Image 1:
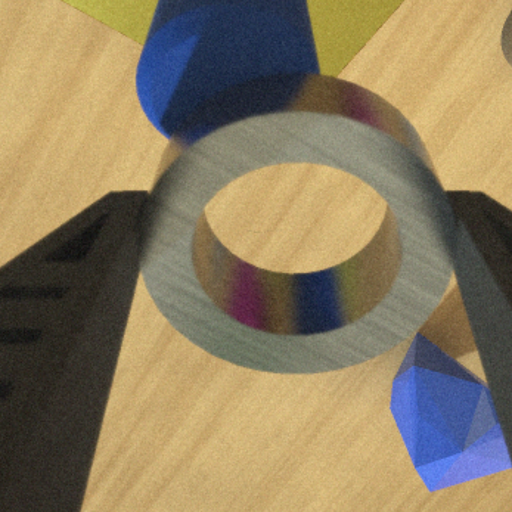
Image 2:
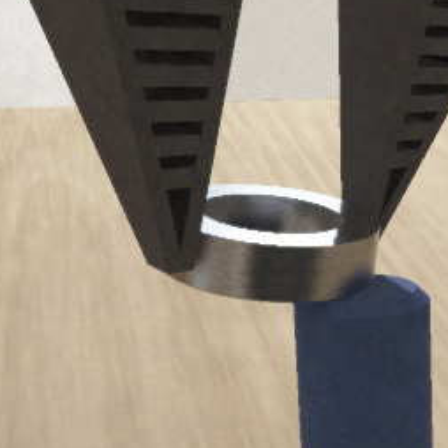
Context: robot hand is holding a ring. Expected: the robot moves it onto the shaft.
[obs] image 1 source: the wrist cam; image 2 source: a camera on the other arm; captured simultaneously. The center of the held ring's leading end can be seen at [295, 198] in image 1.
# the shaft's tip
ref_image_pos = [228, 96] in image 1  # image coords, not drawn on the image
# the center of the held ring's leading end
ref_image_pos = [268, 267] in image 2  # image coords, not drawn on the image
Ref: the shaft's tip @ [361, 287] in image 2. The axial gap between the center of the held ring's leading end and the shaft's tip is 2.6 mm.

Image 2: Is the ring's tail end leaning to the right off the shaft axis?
yes

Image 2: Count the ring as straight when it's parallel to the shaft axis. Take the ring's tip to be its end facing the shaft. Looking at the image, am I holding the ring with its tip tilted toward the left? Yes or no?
Yes

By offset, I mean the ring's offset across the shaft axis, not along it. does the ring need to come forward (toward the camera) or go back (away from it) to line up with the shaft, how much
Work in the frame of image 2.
forward, 5 mm

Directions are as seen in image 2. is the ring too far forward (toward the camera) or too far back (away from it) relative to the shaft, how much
too far back, 5 mm

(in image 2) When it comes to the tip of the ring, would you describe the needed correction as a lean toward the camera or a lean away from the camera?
Toward
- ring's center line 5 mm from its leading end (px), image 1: [296, 227]
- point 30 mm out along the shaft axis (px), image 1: [213, 370]
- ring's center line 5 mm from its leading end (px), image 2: [270, 237]
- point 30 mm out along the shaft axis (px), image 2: [355, 95]
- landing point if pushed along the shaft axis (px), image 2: [269, 283]
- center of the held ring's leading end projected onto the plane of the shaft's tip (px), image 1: [293, 182]

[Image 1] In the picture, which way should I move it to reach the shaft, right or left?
left
